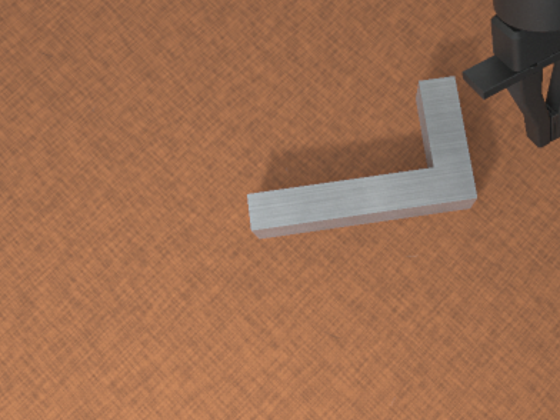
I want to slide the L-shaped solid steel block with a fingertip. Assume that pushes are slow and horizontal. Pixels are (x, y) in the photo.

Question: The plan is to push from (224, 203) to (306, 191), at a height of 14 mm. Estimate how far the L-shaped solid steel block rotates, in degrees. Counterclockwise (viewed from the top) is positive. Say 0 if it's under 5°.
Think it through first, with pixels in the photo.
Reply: In the photo, it goes mostly right.
The center of mass is at (386, 179).
The push's line passes through the center of mass.
Pushing right, through the center of mass, slides it with almost no turn.
Answer: 0
